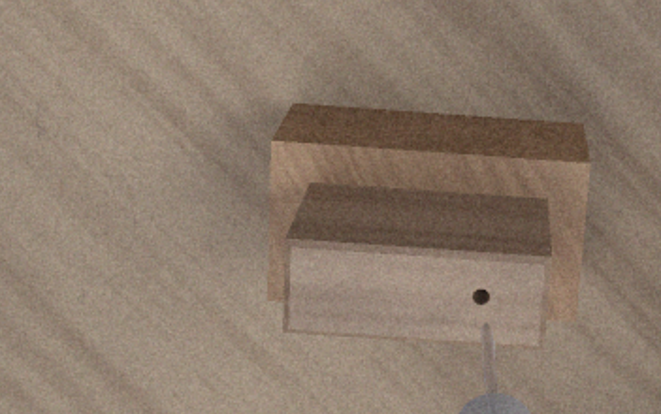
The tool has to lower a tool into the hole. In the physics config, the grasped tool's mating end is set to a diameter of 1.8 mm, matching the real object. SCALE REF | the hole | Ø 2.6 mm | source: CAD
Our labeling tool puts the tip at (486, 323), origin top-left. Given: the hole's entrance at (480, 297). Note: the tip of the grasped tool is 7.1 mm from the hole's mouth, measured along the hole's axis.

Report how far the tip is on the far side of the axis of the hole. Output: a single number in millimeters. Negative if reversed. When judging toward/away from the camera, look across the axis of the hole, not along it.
1.7
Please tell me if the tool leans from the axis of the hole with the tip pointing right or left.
Left
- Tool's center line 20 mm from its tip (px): (490, 374)
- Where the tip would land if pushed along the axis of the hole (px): (487, 307)
